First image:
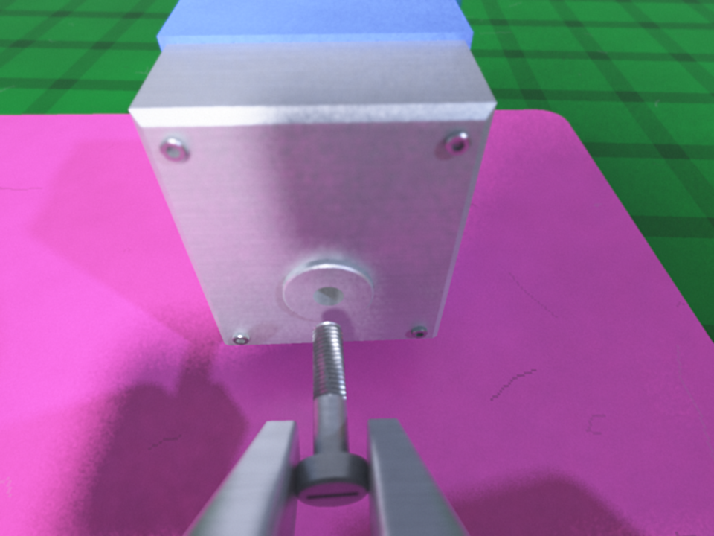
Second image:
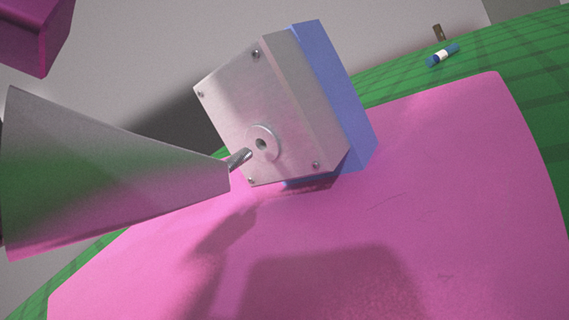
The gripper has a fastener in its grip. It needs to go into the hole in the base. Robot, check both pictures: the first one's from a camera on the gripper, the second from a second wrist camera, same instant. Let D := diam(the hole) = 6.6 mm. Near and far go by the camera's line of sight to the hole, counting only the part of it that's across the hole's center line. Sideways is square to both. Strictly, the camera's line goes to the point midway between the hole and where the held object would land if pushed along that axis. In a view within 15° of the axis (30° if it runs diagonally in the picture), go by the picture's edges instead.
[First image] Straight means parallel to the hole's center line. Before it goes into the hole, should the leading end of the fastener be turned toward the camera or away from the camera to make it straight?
toward

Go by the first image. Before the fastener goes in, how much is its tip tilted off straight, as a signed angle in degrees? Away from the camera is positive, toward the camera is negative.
+4°

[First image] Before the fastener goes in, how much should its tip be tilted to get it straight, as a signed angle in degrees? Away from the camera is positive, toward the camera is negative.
-4°

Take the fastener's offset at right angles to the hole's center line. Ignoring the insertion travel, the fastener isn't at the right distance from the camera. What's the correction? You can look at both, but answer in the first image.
Move it farther from the camera.

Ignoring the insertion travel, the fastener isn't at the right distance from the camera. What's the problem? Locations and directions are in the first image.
It's too close to the camera.

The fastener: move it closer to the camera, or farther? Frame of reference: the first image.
Farther
